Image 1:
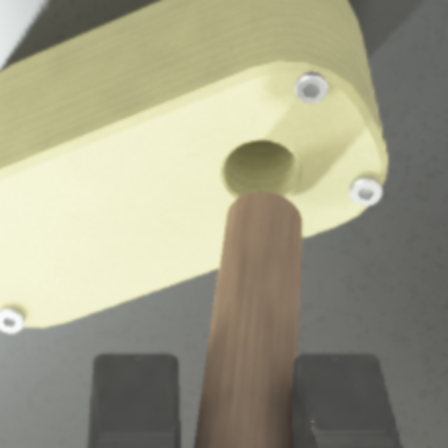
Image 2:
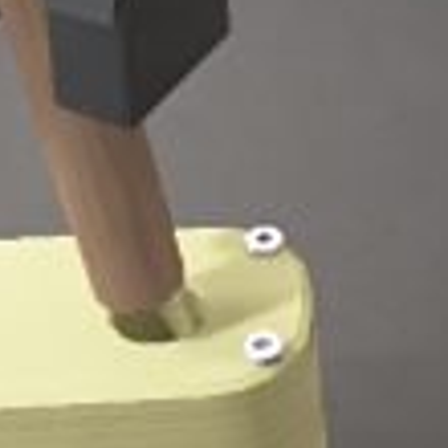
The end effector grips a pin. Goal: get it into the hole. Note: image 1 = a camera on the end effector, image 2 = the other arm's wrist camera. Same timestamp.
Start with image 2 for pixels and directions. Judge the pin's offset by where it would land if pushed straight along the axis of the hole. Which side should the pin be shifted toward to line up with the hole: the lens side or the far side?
the far side
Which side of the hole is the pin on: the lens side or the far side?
the lens side
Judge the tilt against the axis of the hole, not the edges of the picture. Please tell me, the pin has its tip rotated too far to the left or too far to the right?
Too far to the right.
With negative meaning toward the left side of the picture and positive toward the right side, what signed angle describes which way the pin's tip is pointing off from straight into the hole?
+5°
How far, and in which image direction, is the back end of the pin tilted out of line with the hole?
5° to the left
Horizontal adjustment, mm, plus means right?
1.5 mm
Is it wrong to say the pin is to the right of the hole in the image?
Yes
